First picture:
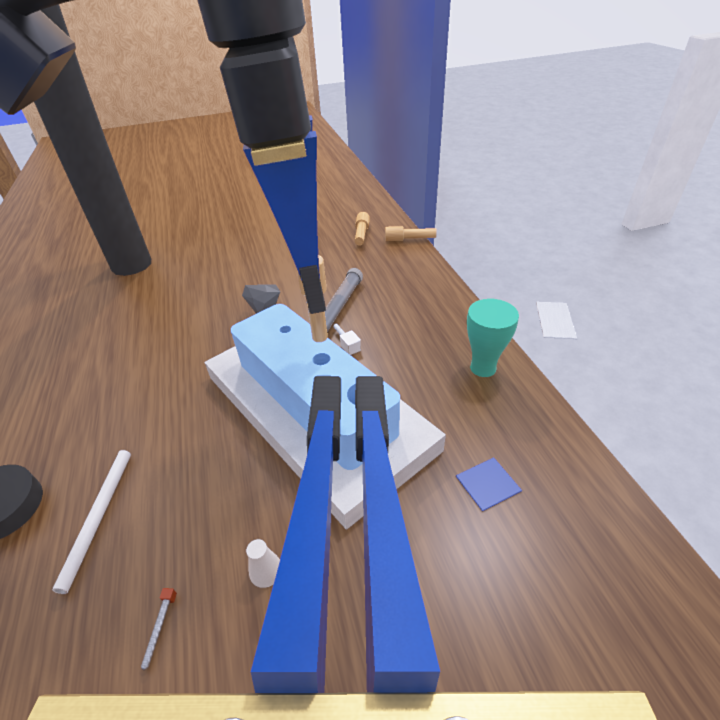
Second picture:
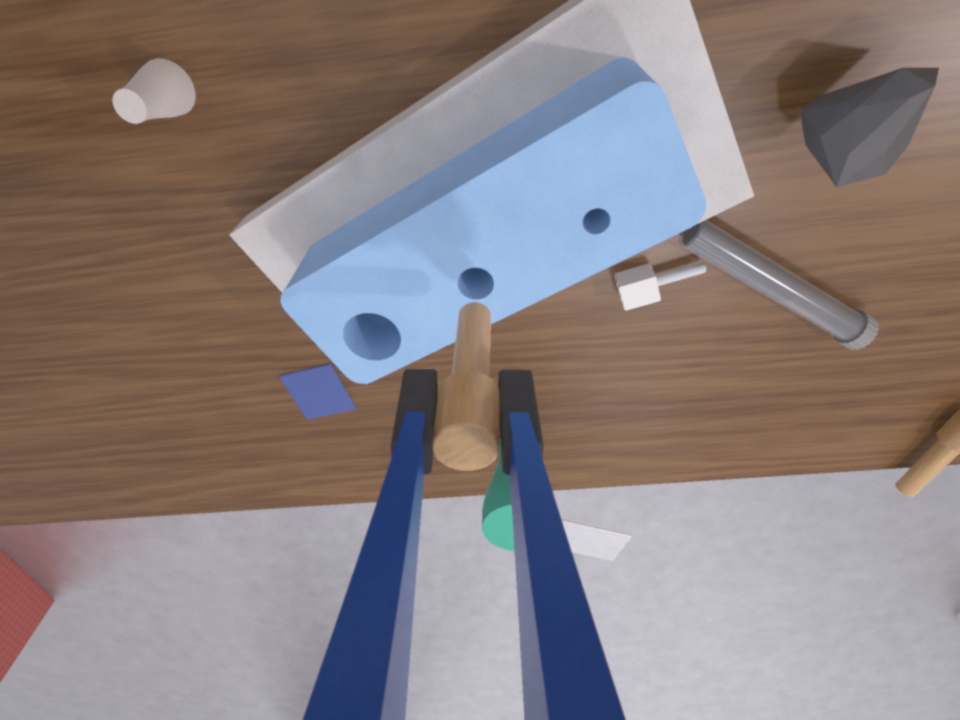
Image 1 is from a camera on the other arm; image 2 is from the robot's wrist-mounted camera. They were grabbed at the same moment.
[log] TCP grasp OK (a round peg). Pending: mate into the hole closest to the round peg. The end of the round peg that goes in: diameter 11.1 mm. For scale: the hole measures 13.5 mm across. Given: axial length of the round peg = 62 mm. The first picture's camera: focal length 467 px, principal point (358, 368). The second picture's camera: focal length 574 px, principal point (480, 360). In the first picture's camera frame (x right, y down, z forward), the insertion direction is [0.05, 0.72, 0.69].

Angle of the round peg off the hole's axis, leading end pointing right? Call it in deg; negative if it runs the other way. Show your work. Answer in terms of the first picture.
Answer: Leading end at (319, 337)
20 mm back along its center line: (316, 314)
If it were straight, that would be at (316, 314)
The difference has a component of 0.1 px right
At about 1.47 px/mm, that's 0.1 / 1.47 = 0.1 mm
Its rear end leans asin(0.1 / 20) = 0° that way
Final answer: 0
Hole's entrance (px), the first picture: (321, 359)
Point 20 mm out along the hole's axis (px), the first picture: (318, 338)
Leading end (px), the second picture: (474, 316)
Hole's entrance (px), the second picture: (475, 283)
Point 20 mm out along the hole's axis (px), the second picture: (473, 313)
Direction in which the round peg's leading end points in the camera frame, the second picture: [0.03, -0.60, 0.80]
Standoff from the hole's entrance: 20.2 mm
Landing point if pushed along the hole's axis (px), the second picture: (476, 286)
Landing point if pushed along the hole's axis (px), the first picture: (322, 358)

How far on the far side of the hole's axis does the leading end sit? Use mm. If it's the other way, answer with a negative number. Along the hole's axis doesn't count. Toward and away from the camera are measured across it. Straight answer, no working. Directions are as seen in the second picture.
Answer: 1.0

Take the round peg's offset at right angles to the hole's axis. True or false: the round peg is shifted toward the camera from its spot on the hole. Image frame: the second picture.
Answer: False
